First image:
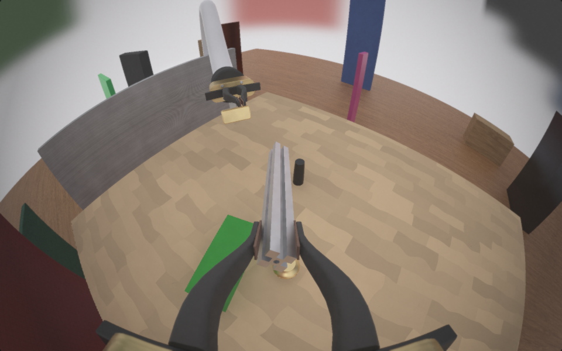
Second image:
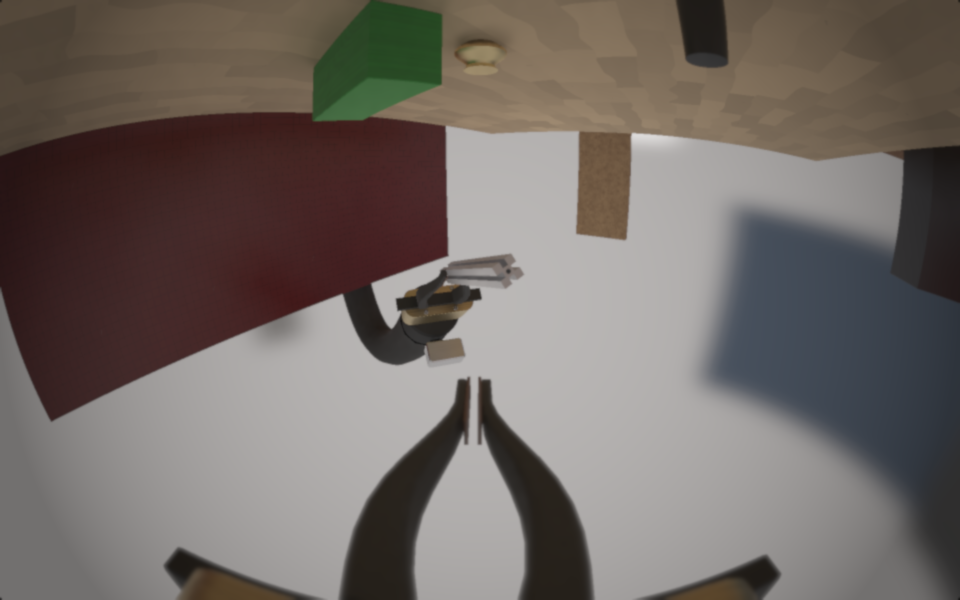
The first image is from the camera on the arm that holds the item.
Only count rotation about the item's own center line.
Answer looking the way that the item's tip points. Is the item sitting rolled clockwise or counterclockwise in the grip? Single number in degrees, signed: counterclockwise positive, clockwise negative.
-29

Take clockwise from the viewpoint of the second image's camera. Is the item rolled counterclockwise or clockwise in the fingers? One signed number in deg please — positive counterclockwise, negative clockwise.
+29
